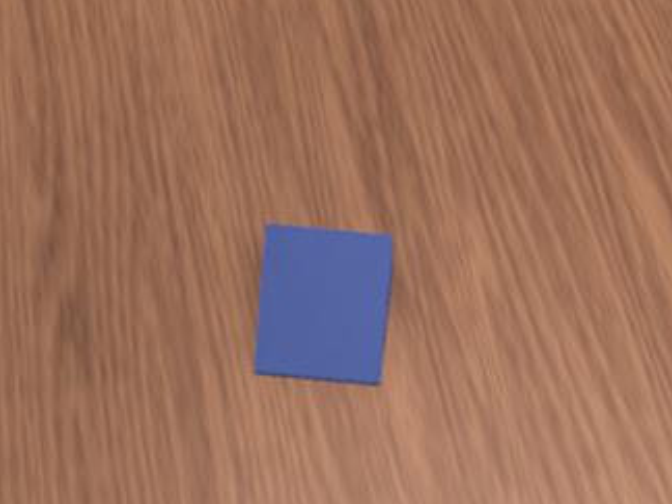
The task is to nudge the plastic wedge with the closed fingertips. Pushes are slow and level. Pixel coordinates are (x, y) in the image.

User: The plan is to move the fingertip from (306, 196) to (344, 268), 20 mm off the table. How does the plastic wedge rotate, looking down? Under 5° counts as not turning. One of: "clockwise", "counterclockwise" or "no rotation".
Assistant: clockwise
